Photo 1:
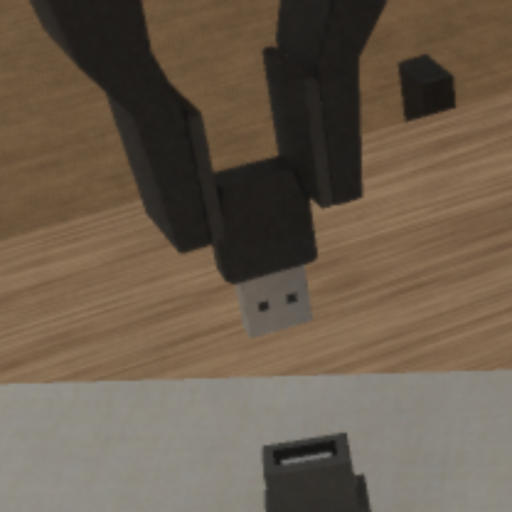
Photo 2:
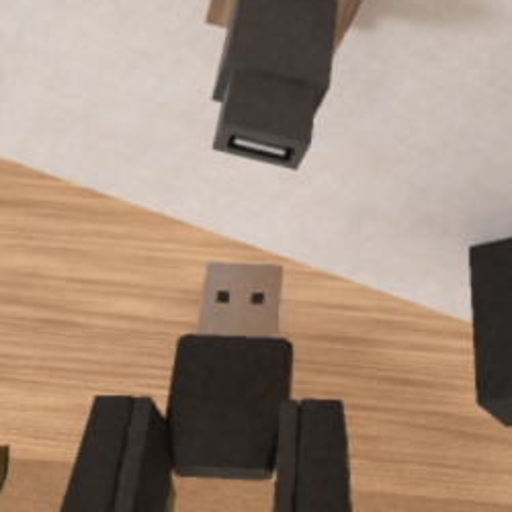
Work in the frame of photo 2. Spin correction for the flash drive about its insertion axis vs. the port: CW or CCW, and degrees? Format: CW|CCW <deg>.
CW 17
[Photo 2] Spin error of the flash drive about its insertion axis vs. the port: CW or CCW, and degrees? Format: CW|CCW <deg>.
CCW 17
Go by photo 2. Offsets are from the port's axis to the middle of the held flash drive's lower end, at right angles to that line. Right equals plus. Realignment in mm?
-1 mm
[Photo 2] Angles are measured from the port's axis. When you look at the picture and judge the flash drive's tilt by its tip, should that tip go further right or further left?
The tip should go further right.
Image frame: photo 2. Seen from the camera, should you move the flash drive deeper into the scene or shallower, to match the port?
Deeper
